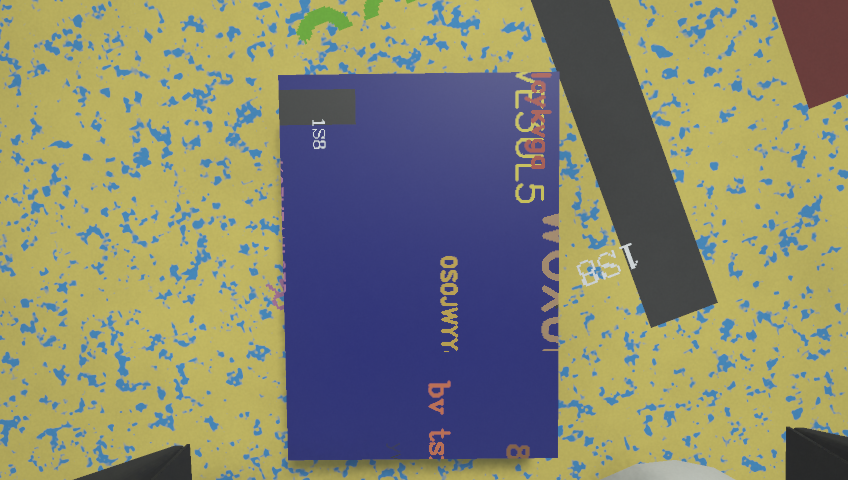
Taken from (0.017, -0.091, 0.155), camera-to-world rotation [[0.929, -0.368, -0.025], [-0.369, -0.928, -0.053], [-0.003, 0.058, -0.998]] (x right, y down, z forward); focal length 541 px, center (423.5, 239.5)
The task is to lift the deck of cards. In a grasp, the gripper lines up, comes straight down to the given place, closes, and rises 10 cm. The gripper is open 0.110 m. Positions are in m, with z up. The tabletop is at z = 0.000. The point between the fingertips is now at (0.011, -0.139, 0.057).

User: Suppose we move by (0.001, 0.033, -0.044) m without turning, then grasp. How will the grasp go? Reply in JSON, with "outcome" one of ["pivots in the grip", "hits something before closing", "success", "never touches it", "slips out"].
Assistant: {"outcome": "success"}

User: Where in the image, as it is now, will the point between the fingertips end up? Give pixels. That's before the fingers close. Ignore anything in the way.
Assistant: (425, 269)
